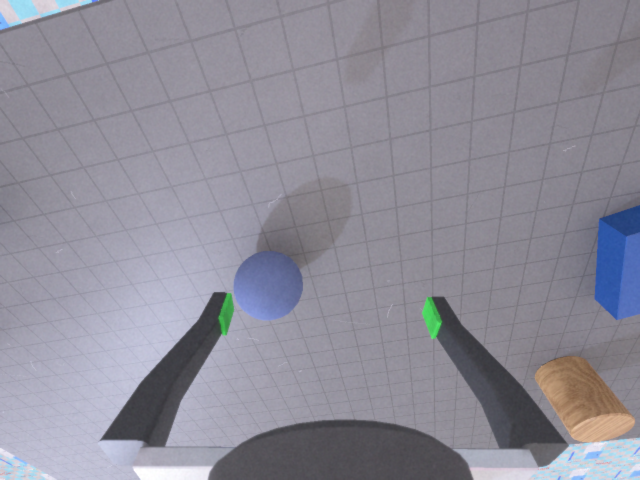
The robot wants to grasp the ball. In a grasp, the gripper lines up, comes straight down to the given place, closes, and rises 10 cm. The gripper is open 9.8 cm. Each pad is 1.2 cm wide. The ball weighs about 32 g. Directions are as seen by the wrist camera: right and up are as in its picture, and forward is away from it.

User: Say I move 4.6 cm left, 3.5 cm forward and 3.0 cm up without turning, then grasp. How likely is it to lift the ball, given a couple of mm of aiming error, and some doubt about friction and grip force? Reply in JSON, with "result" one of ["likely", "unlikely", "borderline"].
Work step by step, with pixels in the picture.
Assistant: Open fingertips: (174, 241) and (331, 245)
Their height above the table: 2.2 cm
Way in: clear.
Between the pads: nothing. They close 0.4 cm to the side of it.
Answer: {"result": "unlikely"}
